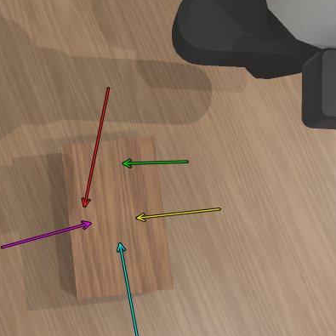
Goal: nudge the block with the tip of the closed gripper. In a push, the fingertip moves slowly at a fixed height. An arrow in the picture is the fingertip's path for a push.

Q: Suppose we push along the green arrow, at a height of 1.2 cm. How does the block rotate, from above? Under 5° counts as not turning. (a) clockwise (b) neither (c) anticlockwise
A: c
